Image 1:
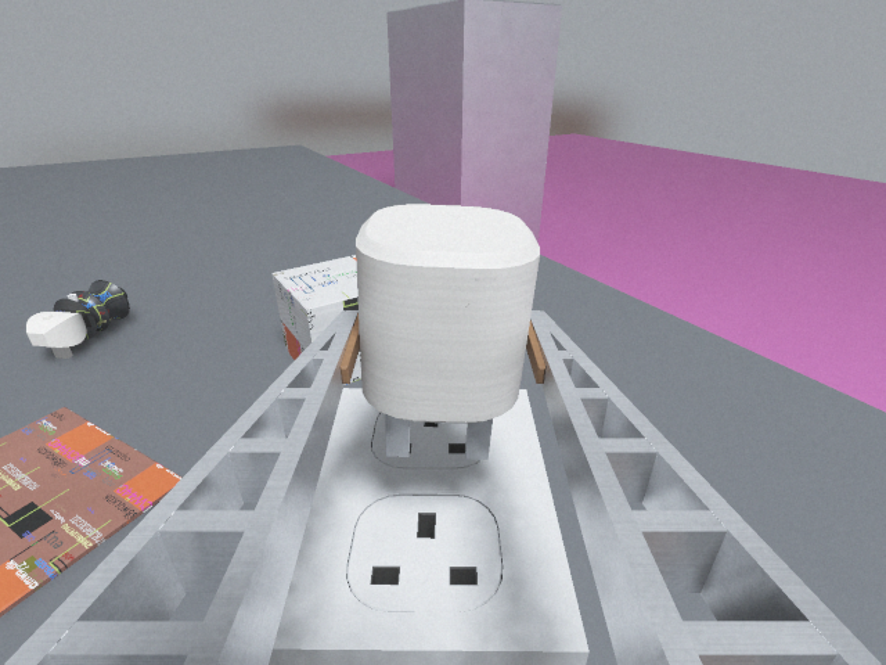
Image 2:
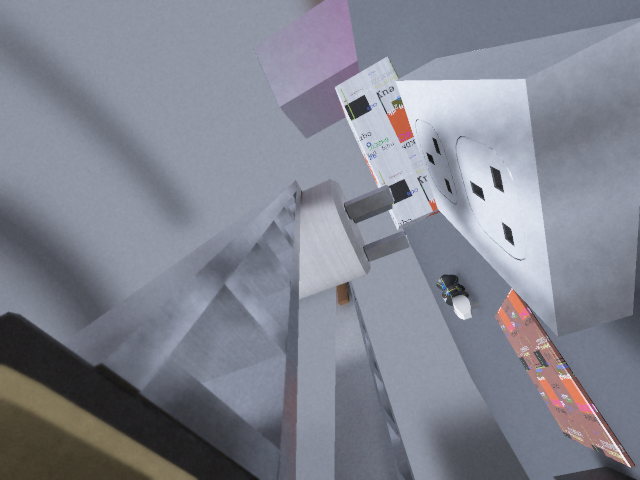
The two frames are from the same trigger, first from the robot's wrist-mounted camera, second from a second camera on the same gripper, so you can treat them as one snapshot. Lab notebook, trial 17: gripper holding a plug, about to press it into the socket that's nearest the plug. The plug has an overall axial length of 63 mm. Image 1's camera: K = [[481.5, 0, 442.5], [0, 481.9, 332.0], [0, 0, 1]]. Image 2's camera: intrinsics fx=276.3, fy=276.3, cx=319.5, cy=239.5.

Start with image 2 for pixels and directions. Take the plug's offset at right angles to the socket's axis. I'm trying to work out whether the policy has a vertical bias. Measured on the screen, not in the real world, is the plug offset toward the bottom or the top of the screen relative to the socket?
Top

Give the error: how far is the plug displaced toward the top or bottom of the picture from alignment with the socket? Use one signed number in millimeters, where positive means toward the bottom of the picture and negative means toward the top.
-11 mm

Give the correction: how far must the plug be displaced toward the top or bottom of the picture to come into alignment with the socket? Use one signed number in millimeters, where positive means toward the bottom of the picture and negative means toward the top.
+11 mm

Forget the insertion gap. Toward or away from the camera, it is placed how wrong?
Too far away from the camera

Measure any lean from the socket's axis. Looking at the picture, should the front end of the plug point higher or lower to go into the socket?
higher
